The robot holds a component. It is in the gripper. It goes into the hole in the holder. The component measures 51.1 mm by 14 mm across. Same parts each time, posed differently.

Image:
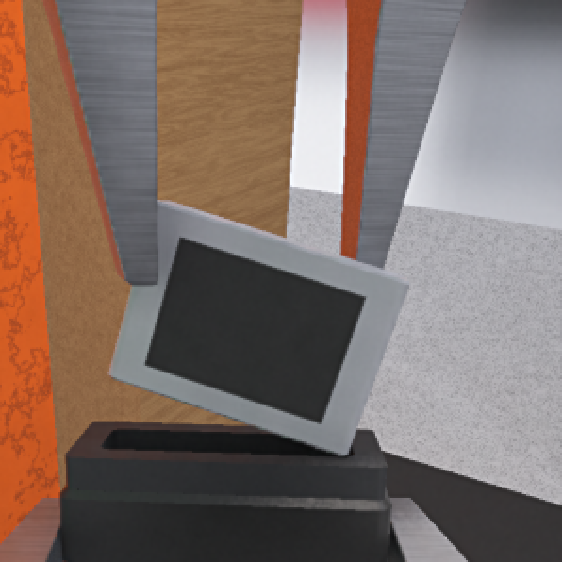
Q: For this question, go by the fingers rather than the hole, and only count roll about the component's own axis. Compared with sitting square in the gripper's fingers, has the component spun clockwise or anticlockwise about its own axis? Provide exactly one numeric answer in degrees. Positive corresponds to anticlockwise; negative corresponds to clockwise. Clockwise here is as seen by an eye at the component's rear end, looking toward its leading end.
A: -28.2
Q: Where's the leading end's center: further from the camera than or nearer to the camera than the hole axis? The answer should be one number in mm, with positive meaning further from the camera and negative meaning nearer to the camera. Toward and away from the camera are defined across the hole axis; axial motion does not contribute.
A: 0.0
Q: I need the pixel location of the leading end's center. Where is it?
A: (229, 409)
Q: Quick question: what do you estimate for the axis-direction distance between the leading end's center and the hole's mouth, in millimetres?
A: 7.2

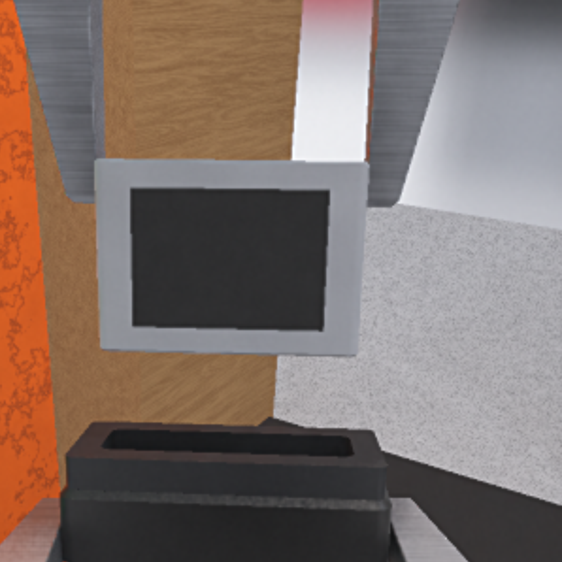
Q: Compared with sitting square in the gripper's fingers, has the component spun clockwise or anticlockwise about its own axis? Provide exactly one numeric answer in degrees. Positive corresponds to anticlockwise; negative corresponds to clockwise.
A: 0.0
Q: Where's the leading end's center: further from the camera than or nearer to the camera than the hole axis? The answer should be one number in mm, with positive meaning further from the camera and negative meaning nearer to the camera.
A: 0.0
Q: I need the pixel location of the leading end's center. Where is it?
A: (229, 348)
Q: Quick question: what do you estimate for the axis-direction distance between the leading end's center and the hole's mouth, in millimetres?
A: 20.1

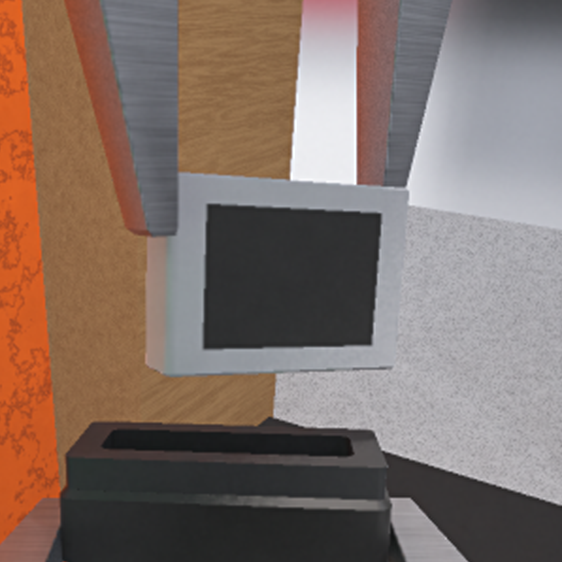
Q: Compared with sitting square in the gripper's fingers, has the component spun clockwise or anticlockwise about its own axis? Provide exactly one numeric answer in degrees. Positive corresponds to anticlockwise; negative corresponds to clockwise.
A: -14.7
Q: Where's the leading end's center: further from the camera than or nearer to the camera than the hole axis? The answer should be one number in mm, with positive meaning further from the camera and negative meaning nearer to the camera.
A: -1.0
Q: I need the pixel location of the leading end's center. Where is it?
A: (273, 367)
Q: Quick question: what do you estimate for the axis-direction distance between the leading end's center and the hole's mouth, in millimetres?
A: 16.5

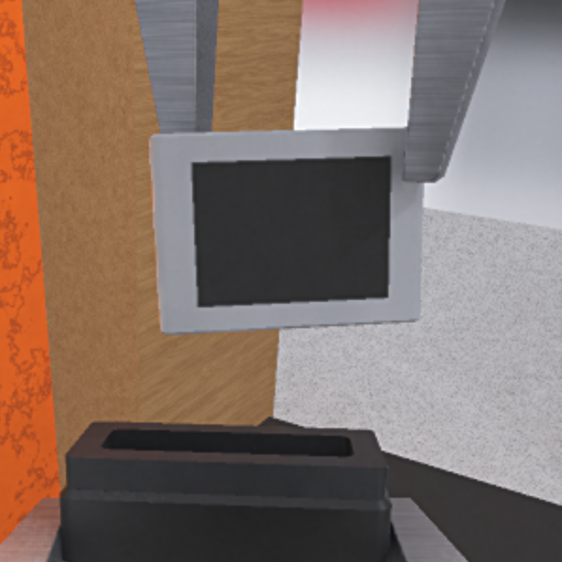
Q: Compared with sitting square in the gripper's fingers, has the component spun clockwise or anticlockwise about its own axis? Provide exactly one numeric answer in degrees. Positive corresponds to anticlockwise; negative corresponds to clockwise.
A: 29.1
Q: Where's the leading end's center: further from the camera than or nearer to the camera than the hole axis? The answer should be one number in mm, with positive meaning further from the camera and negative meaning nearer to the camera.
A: 0.0
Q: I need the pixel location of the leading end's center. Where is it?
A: (287, 323)
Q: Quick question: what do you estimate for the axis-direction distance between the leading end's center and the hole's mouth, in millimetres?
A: 25.3

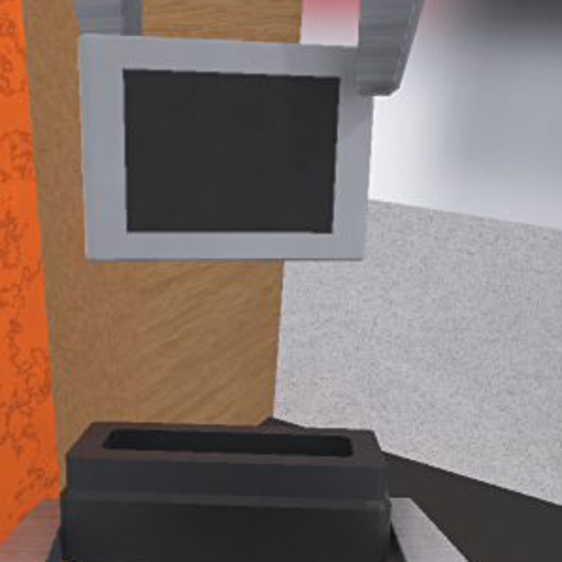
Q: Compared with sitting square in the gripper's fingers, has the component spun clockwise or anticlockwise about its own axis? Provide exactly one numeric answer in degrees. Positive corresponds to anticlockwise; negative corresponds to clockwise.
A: 28.4
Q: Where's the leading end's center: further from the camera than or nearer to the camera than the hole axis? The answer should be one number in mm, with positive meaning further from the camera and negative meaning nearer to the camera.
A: -8.7
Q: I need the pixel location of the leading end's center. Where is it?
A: (224, 258)
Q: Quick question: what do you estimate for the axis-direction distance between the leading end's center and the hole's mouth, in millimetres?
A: 38.6
